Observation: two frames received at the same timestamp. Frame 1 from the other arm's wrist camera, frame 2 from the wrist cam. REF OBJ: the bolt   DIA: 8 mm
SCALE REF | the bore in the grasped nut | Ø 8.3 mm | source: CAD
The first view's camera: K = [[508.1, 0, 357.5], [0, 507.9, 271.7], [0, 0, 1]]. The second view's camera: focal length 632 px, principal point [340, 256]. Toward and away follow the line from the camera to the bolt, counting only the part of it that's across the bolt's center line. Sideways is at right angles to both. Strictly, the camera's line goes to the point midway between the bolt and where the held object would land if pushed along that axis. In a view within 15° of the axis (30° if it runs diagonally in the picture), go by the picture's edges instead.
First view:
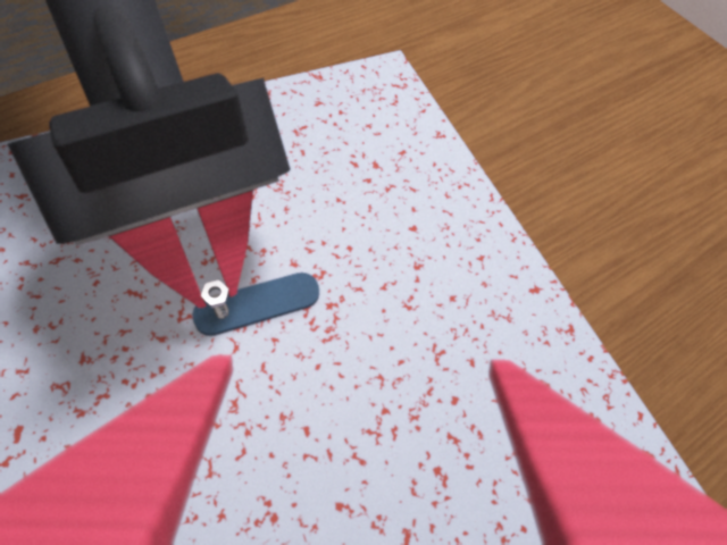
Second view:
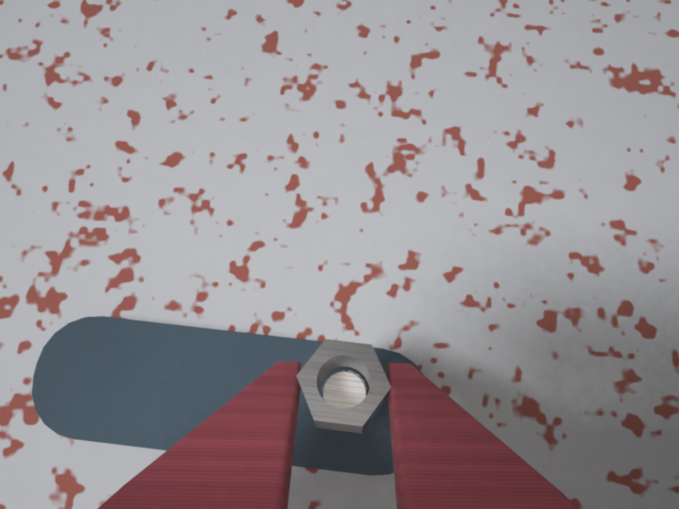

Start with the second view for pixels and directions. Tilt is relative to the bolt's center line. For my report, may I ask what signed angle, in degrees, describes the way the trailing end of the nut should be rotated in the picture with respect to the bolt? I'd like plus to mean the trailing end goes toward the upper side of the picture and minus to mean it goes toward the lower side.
-7.6°

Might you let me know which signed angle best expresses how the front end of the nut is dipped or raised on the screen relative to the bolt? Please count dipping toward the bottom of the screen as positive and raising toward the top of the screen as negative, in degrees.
+7.6°

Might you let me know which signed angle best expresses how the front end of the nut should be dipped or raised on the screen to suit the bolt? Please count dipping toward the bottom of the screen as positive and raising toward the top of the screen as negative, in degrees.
-7.6°
